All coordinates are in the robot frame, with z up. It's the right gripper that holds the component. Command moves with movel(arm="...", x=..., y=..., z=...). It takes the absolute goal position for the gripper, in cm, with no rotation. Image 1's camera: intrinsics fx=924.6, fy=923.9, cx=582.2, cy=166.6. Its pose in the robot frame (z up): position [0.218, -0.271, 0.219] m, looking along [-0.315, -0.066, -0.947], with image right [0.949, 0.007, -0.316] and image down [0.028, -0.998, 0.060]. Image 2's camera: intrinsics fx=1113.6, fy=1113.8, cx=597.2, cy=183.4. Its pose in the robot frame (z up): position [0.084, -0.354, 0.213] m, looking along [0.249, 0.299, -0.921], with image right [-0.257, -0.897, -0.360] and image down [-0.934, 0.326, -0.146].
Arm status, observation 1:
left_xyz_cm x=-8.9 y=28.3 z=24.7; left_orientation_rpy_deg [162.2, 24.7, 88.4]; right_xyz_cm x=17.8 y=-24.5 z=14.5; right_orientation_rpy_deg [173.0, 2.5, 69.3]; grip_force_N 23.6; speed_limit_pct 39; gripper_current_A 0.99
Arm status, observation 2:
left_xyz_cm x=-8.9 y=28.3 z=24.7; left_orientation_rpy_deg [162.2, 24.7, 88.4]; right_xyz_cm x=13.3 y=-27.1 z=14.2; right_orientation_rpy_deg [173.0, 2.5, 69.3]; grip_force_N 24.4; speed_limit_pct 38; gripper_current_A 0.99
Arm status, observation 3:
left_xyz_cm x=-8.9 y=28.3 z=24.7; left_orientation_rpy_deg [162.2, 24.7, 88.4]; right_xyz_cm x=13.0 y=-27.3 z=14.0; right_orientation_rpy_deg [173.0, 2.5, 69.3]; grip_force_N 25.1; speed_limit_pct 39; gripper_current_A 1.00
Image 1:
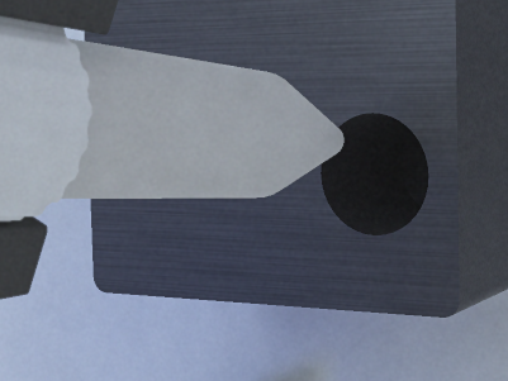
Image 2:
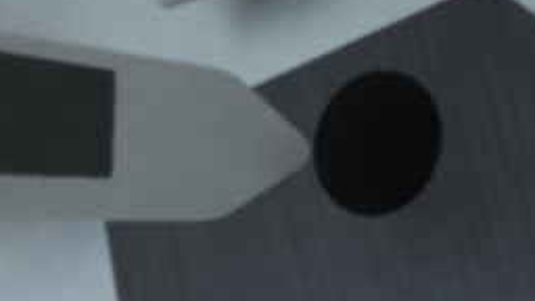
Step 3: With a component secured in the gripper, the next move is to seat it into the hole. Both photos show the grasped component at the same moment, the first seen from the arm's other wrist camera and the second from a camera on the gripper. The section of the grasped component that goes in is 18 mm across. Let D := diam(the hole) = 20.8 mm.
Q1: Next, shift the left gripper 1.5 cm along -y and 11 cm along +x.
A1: movel(arm="left", x=2.1, y=26.8, z=24.7)
